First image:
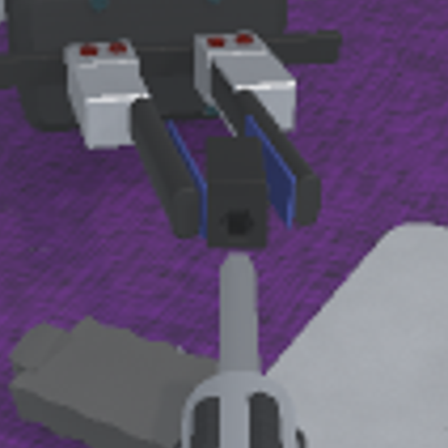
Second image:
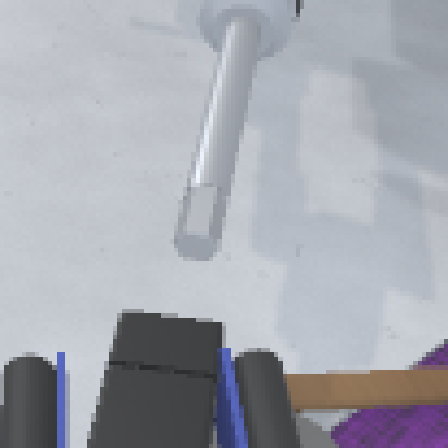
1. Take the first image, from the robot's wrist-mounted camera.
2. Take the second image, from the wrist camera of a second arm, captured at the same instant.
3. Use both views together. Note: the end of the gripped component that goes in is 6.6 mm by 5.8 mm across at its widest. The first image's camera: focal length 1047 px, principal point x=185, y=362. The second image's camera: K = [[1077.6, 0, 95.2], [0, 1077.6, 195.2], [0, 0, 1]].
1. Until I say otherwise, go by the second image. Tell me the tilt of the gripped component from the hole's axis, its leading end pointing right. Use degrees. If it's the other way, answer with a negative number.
-1.4

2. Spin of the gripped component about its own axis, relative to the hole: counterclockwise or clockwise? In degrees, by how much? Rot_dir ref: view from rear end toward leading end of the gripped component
Can't tell exactly from this view: probably between 20.0 degrees clockwise and 8.0 degrees counterclockwise. A closer look or another angle would help.

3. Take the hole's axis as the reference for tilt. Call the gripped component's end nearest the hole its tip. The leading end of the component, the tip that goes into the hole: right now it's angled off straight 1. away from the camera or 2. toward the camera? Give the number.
1

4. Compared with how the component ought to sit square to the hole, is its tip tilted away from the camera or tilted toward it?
Away from the camera
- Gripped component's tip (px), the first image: x=237, y=266
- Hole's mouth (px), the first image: x=237, y=225
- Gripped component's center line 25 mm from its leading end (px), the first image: x=238, y=322
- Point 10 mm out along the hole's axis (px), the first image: x=239, y=247
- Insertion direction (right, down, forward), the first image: [0.00, -0.57, 0.82]
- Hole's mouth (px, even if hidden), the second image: x=170, y=350
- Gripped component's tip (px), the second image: x=195, y=248
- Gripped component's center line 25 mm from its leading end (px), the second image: x=219, y=137
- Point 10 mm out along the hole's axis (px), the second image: x=180, y=299
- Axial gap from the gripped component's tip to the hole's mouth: 19.8 mm
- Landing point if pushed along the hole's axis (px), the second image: x=177, y=344
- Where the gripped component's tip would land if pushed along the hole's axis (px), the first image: x=233, y=219
